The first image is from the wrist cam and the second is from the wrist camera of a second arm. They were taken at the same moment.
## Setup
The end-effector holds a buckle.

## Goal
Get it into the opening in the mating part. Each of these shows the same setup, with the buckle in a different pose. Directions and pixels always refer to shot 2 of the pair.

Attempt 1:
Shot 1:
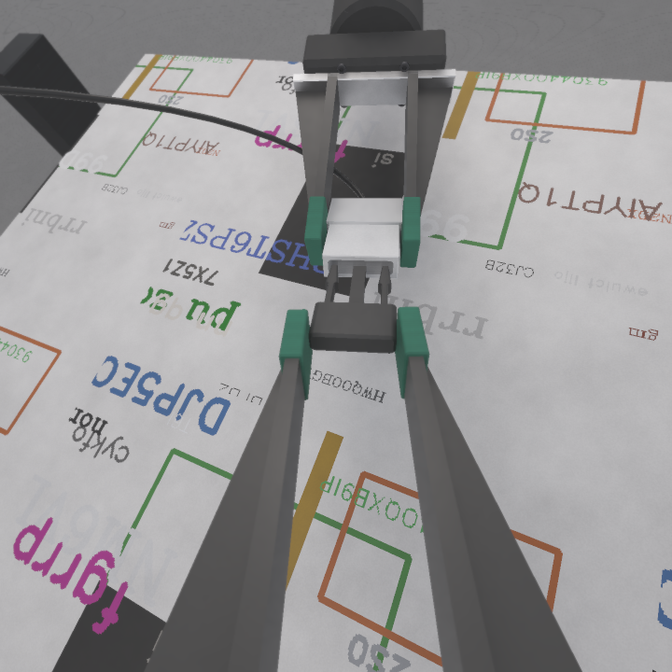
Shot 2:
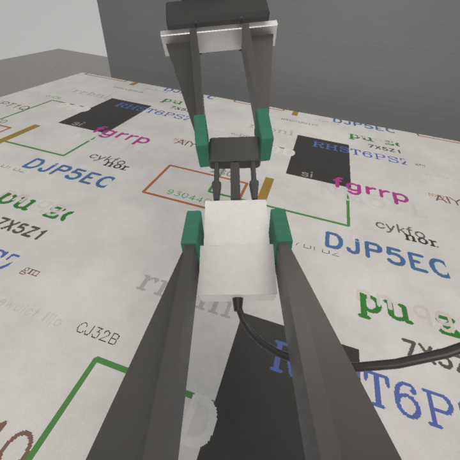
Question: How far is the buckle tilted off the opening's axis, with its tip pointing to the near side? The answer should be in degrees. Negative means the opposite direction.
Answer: 0
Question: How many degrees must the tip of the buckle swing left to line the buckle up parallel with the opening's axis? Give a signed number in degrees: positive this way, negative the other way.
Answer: 0
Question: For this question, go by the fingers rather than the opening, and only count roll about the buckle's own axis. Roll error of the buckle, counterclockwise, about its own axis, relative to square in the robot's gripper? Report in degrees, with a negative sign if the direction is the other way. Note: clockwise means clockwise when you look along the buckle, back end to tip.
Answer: 0
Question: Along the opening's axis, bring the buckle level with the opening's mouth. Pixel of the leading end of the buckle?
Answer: (235, 205)
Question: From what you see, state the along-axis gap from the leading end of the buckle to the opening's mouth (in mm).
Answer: 2.6

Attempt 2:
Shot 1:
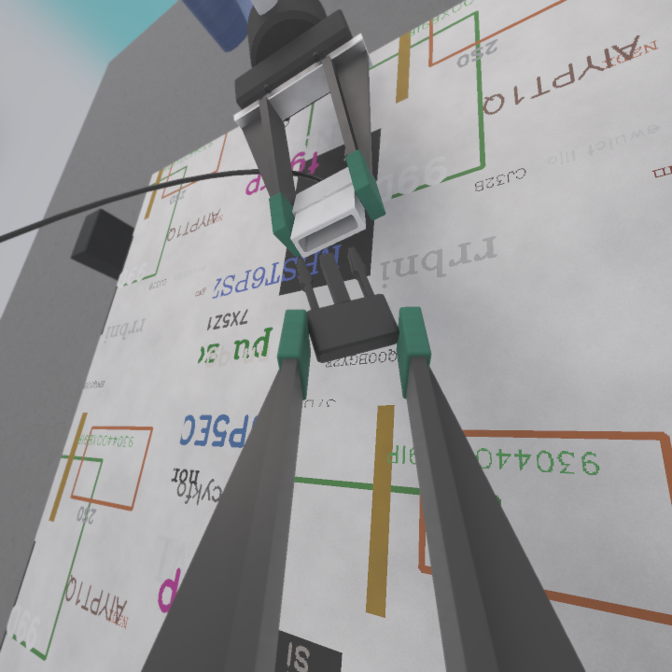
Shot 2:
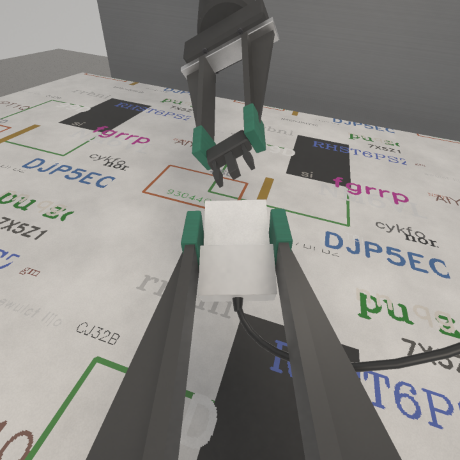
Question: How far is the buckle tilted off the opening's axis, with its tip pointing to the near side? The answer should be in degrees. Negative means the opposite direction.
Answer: 24
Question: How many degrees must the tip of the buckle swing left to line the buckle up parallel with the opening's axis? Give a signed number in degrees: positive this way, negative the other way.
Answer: 7
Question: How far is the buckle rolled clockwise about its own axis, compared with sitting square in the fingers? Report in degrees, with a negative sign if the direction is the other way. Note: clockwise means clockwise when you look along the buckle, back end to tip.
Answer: 3
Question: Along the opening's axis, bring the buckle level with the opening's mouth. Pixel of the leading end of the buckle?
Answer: (235, 205)
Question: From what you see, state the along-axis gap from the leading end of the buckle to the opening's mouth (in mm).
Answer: 21.2

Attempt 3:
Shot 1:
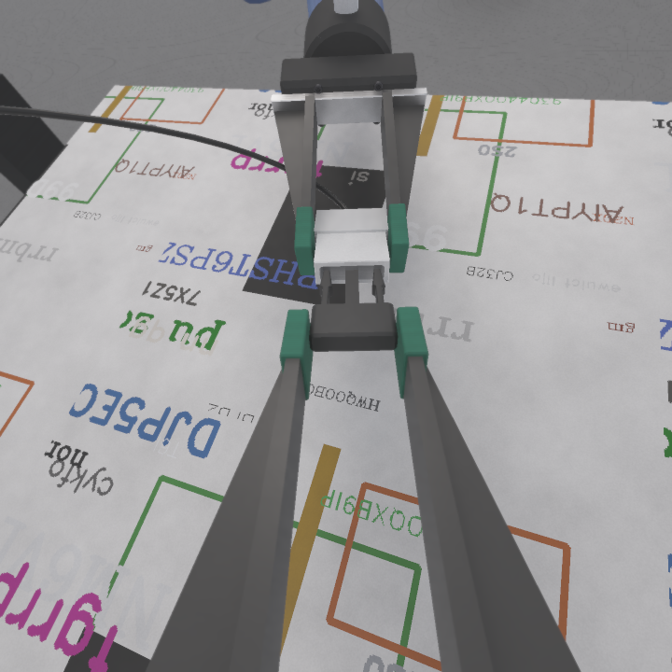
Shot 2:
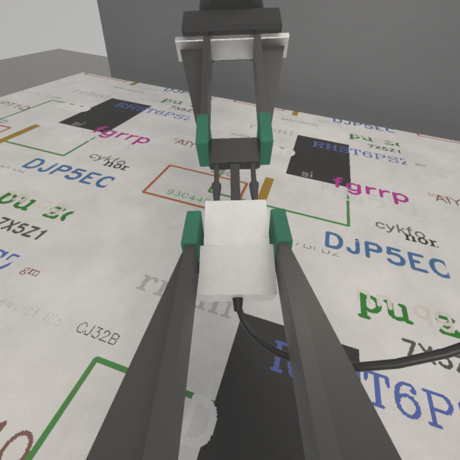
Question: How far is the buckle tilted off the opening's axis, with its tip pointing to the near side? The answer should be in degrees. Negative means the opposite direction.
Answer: 0
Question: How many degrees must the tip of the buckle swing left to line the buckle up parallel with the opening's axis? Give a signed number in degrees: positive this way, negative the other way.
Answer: 0
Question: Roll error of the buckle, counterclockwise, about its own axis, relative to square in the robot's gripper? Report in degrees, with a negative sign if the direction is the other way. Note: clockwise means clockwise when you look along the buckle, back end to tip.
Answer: 0
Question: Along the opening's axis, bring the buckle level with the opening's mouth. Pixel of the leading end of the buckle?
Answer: (235, 205)
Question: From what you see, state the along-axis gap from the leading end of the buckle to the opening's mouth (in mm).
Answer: 1.9
